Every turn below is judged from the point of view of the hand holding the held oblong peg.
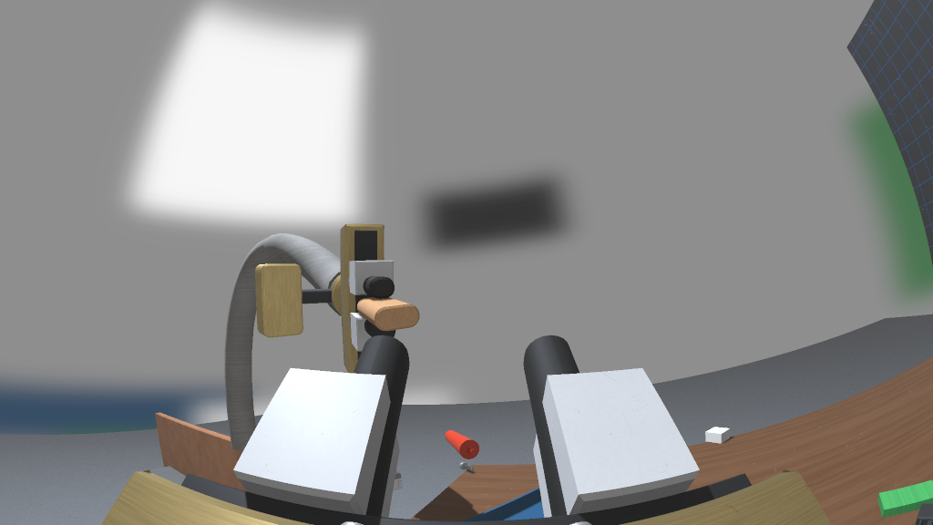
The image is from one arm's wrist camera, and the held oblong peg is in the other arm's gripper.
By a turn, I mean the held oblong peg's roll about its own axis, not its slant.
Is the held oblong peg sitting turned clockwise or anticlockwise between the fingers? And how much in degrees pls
5° clockwise
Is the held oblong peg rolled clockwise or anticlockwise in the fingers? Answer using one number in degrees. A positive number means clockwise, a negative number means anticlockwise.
5
